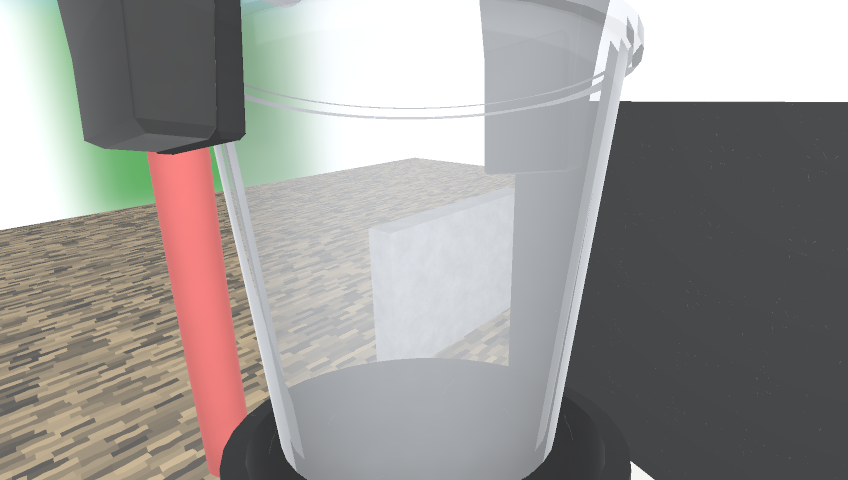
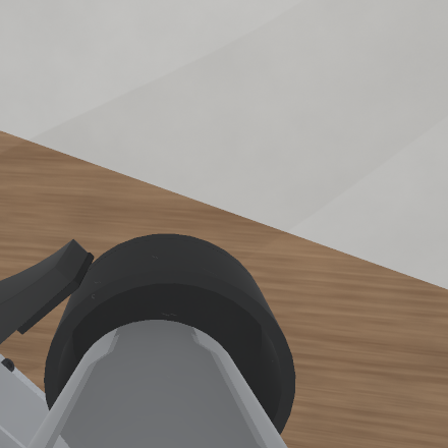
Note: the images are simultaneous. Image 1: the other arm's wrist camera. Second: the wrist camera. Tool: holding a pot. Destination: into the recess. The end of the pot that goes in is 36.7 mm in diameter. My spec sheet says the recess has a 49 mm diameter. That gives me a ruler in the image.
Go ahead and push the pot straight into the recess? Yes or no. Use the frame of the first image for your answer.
Yes. It's lined up and straight, so push it straight in.
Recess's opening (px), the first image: x=425, y=422
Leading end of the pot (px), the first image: x=418, y=418
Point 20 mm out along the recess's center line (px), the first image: x=424, y=287
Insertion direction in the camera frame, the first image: [0.01, 1.00, 0.07]
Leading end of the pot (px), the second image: x=156, y=397
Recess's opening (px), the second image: x=168, y=387
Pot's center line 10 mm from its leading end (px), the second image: x=157, y=431
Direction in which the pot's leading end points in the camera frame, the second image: [0.03, -0.22, 0.97]
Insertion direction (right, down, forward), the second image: [0.03, -0.22, 0.97]
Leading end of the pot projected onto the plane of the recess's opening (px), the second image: x=156, y=391
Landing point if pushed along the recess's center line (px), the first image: x=418, y=431
